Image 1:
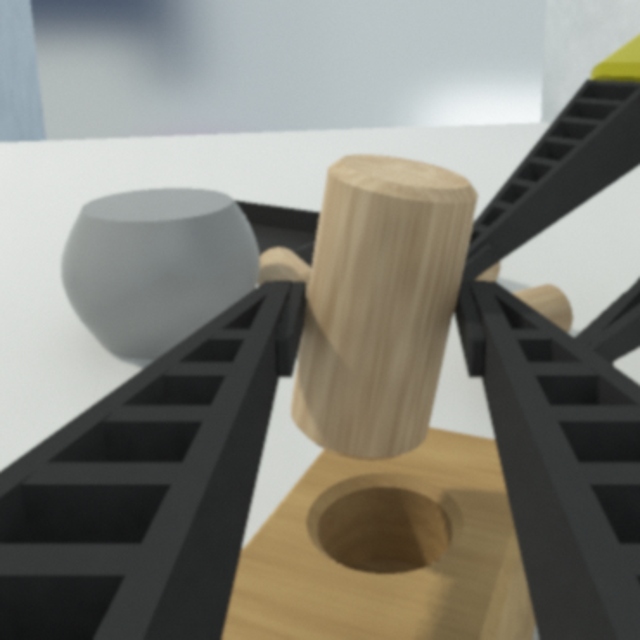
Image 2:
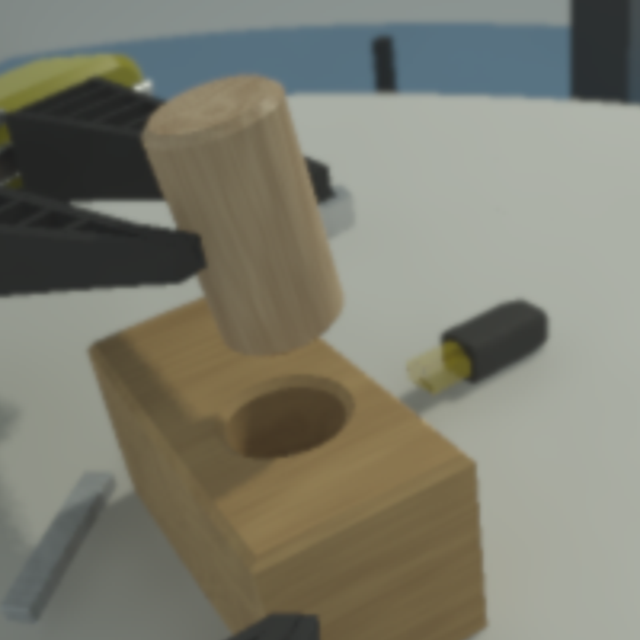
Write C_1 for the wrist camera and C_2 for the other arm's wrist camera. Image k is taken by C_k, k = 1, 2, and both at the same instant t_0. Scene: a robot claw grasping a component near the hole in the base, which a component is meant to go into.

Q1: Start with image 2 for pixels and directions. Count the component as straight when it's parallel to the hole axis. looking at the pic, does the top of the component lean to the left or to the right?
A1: left

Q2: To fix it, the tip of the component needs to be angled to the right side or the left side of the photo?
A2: It needs to be angled to the left side.

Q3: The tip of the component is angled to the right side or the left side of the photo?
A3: It is angled to the right side.

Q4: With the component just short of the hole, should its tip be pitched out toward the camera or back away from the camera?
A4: Out toward the camera

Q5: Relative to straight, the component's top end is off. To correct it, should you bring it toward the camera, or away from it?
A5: away

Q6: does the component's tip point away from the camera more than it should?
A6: yes

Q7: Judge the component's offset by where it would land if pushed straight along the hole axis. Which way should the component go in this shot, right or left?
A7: It should go left.

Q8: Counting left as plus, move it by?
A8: 3.9 mm

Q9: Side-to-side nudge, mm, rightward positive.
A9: -3.9 mm

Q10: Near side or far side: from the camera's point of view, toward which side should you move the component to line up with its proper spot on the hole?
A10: Near side

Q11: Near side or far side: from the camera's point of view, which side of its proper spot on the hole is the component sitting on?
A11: Far side

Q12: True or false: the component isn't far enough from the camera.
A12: False
